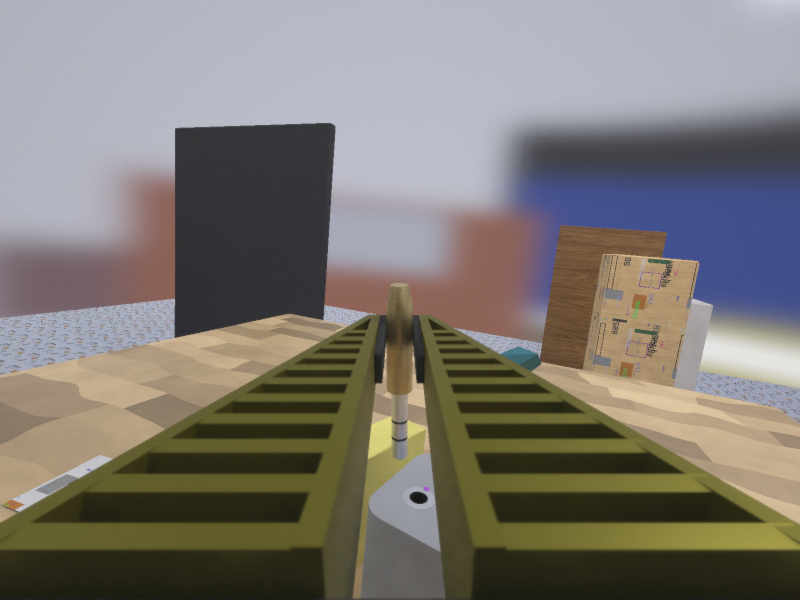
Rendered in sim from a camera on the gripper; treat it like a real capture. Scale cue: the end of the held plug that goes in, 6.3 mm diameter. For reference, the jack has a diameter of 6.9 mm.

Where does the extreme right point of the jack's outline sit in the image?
(427, 499)
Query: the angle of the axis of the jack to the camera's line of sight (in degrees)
54 degrees
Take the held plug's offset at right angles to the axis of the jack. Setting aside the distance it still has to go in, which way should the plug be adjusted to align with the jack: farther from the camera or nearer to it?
Nearer
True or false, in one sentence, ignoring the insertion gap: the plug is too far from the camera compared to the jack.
True, it is too far from the camera.
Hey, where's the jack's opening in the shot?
(418, 497)
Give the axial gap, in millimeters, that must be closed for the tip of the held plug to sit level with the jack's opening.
7.1 mm
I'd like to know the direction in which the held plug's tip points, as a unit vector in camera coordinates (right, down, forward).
[0.00, 0.97, 0.25]
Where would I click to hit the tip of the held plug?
(399, 456)
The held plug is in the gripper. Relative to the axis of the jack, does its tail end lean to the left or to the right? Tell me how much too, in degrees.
Left, 5 degrees
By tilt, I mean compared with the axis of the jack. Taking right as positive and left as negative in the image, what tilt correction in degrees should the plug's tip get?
-5°
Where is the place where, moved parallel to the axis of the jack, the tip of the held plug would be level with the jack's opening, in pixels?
(397, 472)
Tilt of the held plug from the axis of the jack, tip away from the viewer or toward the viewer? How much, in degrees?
Away, 6 degrees
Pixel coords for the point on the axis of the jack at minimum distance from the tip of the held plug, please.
(420, 480)
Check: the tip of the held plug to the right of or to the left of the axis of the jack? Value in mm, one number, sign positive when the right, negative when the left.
-8.9
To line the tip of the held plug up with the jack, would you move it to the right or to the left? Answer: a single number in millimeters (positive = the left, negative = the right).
-8.9
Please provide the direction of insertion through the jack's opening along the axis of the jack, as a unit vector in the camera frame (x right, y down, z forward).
[-0.09, 0.98, 0.15]
